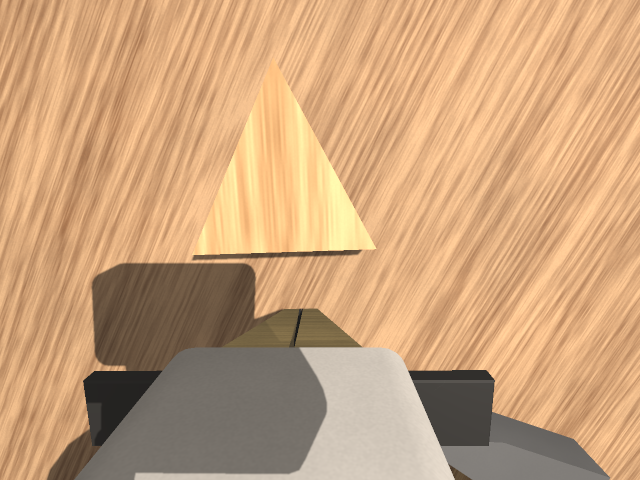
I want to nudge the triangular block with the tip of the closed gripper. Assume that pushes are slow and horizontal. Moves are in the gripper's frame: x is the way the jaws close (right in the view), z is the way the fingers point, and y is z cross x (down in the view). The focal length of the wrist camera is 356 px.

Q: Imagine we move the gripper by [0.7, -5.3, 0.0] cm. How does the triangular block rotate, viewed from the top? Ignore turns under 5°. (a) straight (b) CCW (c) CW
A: b
